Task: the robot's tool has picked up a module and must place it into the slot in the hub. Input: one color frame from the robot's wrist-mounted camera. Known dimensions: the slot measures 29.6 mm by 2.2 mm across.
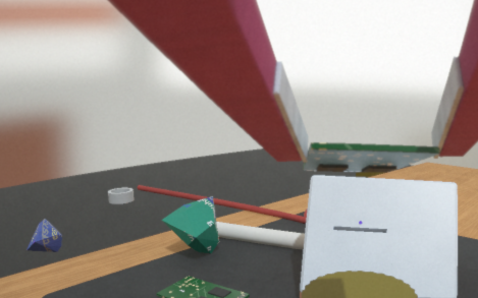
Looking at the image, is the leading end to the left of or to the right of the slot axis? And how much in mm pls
Left, 2.0 mm

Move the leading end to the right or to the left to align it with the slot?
Right

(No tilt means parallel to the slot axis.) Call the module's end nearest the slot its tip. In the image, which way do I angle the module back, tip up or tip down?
Tip down

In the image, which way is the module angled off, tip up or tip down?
Tip up

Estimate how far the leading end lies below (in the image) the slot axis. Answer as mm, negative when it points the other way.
+0.4

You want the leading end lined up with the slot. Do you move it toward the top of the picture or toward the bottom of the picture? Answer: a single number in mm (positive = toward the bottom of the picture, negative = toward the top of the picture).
-0.4

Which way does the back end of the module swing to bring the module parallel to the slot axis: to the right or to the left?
Left

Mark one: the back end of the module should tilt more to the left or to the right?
left

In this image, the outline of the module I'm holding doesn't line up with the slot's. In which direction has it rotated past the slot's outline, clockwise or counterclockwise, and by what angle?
Counterclockwise, 5°.

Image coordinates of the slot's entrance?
(360, 229)

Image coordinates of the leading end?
(346, 169)

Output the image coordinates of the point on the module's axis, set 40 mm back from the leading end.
(370, 152)

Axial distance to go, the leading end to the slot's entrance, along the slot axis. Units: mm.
Hard to tell from nearly end-on: roughly 79 to 103 mm. A look from the side would help.

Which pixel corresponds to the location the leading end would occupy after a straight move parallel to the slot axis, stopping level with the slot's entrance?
(356, 230)
